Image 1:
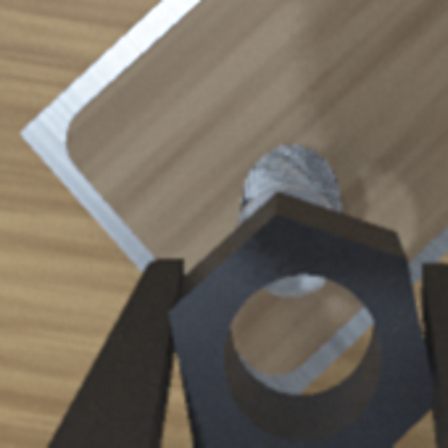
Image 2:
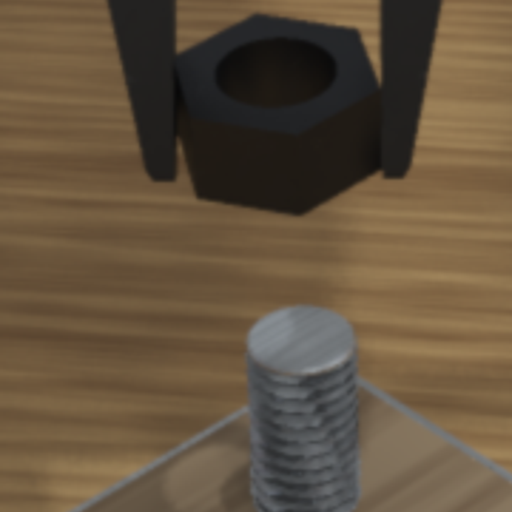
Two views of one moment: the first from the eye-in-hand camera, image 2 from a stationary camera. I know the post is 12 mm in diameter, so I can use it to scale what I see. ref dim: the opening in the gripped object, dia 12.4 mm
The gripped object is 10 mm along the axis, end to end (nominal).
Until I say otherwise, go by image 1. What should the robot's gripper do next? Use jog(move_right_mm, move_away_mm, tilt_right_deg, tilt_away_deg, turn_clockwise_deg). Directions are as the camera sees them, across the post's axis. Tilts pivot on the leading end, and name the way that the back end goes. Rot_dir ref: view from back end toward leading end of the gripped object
jog(-1.6, -0.5, -1, 2, 0)
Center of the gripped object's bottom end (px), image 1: (301, 319)
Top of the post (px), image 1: (288, 241)
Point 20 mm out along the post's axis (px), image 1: (284, 303)
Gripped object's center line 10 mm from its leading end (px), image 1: (302, 357)
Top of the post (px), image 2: (301, 337)
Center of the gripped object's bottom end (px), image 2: (280, 154)
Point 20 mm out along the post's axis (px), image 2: (296, 178)
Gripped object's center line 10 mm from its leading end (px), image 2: (276, 73)
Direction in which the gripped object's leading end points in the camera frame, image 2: [0.01, 0.88, 0.48]
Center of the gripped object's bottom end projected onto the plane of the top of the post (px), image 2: (286, 334)
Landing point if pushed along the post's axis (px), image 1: (303, 246)
